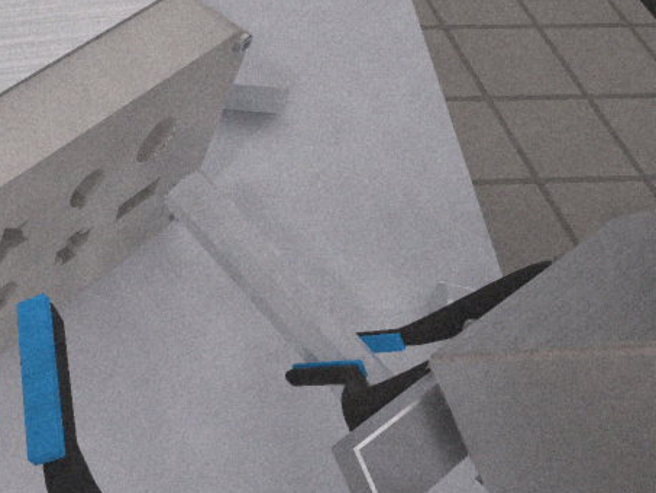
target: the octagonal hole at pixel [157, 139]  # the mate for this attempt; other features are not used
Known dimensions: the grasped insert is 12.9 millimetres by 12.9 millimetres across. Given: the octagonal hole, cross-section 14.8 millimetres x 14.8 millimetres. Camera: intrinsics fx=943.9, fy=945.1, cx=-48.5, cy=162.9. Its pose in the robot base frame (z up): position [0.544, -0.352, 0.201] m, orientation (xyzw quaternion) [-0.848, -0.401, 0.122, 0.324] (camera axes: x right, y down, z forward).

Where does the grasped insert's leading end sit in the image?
(182, 185)
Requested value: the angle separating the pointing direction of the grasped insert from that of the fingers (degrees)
62
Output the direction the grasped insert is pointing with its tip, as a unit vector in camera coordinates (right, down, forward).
[-0.55, -0.71, 0.45]
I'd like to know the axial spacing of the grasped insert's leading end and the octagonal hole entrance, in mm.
9.9
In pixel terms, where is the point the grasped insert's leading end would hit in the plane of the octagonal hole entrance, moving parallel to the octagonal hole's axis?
(155, 163)
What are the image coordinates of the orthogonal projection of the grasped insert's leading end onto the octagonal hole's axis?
(185, 162)
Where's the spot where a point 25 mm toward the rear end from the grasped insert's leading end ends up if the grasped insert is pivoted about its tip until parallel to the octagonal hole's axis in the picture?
(255, 244)
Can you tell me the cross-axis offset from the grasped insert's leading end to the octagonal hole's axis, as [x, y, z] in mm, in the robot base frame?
[0.0, -3.2, 12.3]
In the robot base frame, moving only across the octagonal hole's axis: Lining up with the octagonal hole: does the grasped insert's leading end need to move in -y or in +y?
-y
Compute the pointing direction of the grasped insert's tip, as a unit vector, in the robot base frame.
[-0.99, 0.12, 0.09]
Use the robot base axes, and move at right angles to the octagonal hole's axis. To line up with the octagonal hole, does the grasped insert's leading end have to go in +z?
Yes
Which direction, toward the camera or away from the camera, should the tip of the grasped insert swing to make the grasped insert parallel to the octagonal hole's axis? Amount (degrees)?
0°
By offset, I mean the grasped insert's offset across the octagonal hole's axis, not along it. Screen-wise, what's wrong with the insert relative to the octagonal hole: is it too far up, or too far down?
It's too far down on the screen.
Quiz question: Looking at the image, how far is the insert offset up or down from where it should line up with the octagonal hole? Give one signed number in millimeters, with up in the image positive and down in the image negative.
-5.4 mm
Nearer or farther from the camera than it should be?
farther
